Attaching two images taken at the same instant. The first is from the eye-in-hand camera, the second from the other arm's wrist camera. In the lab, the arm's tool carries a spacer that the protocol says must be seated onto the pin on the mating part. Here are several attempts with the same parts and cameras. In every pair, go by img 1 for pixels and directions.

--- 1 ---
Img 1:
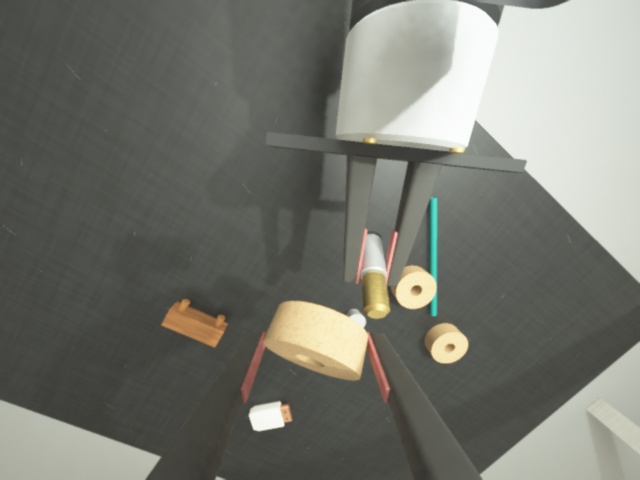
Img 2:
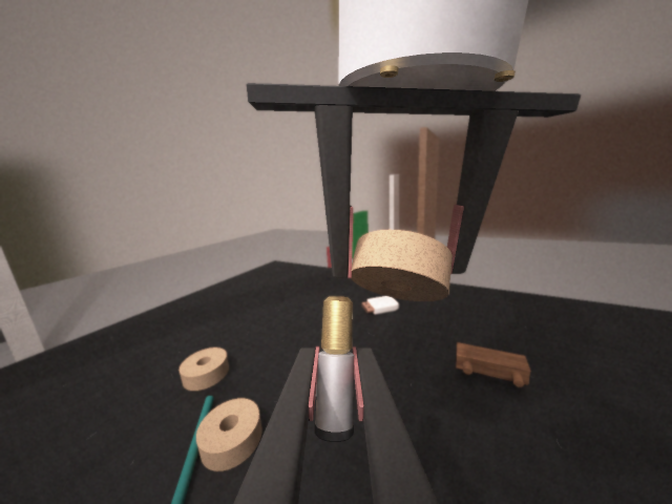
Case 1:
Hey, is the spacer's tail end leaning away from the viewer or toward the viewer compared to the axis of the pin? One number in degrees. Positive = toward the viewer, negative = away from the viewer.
-5

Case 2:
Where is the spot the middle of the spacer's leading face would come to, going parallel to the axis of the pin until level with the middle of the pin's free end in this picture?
[322, 311]

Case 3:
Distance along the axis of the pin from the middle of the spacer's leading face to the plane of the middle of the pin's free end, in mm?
6.2 mm

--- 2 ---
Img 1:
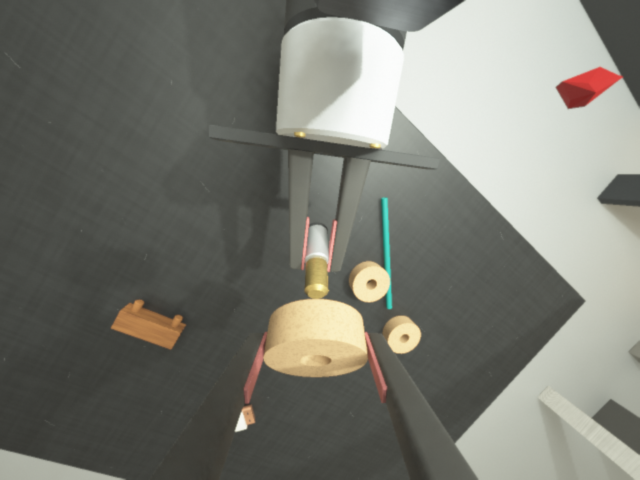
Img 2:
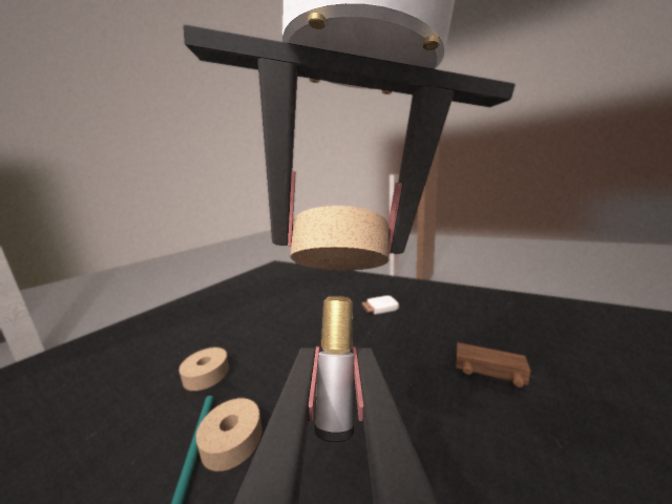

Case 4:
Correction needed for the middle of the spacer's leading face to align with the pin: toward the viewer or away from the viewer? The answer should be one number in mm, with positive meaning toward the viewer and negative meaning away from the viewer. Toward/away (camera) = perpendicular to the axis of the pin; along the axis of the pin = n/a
0.0

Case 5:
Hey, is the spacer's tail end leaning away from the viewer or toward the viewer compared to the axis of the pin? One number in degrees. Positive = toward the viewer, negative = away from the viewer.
0

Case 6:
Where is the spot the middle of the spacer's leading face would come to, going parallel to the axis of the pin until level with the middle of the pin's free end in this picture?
[316, 294]

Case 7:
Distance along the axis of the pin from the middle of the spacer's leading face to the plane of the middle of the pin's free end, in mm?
16.1 mm
